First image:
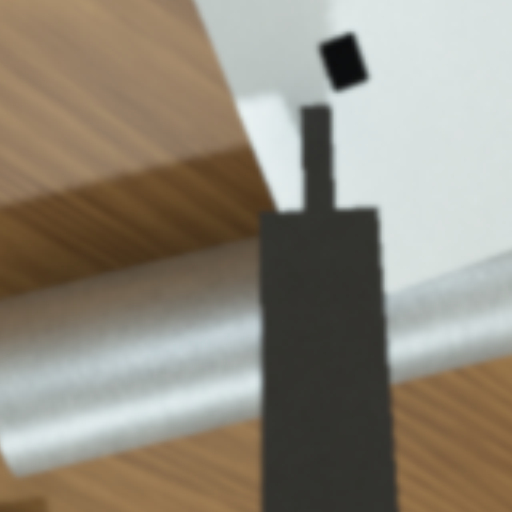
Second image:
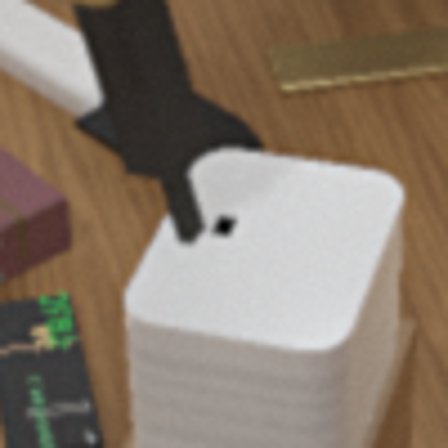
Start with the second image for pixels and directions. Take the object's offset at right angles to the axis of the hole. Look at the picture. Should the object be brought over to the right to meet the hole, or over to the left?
right
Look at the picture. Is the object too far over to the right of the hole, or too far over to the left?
left
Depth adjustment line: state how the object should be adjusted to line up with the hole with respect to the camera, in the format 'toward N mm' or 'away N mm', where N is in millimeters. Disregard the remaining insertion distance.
away 2.5 mm
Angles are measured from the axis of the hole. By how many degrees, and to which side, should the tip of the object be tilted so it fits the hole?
12° to the left
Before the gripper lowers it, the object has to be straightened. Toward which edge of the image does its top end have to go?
Right
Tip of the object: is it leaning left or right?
Right.
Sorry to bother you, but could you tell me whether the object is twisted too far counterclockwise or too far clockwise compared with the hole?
Clockwise
